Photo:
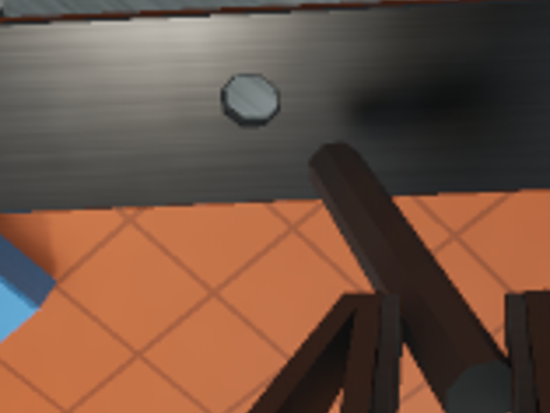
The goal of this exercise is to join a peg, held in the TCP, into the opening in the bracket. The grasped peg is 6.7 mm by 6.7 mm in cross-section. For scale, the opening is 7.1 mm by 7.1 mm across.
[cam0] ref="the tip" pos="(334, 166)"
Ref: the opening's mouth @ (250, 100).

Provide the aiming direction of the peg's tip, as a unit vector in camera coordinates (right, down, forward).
[-0.35, -0.34, 0.88]

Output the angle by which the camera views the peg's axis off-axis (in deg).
26.5°

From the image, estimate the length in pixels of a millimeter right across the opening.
7.5

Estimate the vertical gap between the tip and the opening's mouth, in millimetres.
11 mm

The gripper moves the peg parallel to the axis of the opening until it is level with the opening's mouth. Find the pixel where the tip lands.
(342, 132)

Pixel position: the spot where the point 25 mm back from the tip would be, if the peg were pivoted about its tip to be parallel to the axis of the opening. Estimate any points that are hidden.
(312, 268)

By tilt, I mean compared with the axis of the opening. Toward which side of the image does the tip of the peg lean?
Left

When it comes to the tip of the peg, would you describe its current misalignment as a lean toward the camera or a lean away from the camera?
Away

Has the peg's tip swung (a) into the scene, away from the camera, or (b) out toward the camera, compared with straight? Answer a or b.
a

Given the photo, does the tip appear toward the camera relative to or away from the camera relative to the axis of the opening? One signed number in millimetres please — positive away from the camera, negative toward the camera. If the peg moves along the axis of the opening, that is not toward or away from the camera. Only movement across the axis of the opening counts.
0

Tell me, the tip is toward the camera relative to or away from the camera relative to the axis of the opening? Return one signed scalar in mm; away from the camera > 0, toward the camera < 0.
0
